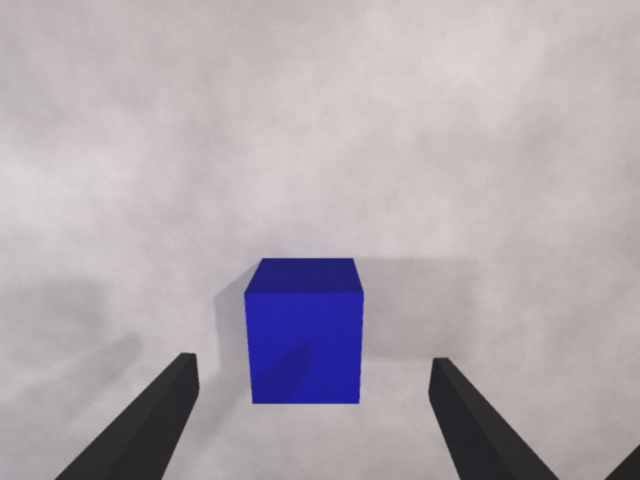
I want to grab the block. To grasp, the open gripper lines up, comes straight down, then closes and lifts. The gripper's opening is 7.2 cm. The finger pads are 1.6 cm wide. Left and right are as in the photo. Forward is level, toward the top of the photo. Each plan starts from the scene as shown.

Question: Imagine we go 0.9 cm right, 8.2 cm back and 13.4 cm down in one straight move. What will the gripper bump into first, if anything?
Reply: The block

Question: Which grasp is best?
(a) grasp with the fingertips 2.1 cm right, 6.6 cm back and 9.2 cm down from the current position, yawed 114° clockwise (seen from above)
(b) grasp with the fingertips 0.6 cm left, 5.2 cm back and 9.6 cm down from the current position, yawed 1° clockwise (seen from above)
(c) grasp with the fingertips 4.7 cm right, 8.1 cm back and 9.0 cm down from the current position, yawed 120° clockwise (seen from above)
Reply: (b)

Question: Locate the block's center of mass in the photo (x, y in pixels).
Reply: [306, 325]

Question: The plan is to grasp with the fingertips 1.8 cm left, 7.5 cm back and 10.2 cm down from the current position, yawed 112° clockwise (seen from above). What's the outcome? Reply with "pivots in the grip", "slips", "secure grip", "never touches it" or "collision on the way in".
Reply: collision on the way in

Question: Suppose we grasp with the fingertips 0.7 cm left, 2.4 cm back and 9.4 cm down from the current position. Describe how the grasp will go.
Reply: It's held firmly, and lifts cleanly.

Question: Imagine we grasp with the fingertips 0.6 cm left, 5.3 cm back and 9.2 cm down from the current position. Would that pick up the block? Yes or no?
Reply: Yes
